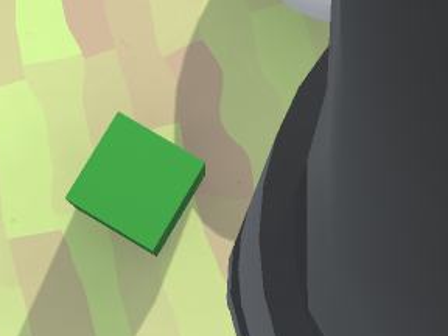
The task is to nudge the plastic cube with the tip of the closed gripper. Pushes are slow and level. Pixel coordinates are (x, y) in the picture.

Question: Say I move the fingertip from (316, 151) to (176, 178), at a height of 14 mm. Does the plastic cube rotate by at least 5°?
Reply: No.
